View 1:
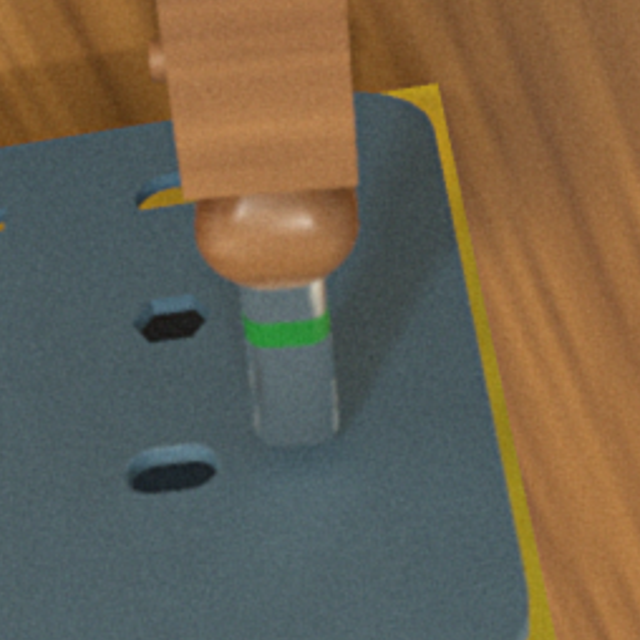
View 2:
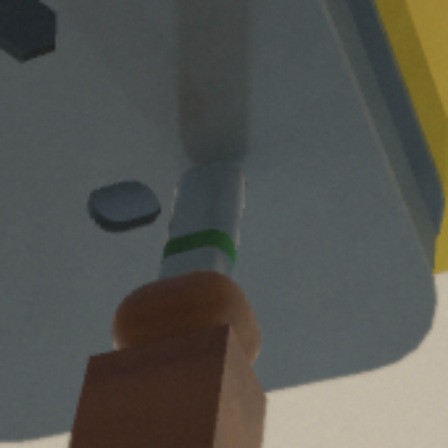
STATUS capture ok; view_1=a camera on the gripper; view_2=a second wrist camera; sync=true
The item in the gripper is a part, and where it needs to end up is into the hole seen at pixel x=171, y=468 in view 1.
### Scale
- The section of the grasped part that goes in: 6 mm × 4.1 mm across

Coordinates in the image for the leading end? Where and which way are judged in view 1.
(297, 427)

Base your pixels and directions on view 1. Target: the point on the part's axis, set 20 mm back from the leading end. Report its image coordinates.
(275, 212)

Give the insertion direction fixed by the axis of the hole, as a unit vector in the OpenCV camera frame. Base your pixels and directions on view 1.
[0.23, 0.77, 0.59]

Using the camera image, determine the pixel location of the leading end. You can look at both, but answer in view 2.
(211, 182)

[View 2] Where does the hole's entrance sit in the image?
(122, 207)

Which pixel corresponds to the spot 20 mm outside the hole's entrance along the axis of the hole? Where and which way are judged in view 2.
(70, 351)

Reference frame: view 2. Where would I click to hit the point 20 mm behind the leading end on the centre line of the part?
(185, 336)

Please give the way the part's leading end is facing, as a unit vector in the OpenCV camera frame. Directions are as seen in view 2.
[0.13, -0.73, 0.67]

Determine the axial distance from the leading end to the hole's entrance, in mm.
1.8

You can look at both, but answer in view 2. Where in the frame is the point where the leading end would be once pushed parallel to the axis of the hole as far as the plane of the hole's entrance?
(215, 171)

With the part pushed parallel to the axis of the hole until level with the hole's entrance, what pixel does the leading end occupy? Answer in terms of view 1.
(300, 445)

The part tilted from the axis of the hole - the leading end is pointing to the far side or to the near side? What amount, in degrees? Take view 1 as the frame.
3 degrees to the far side

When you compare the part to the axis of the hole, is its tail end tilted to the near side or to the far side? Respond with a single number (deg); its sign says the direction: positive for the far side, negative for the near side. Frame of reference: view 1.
-3
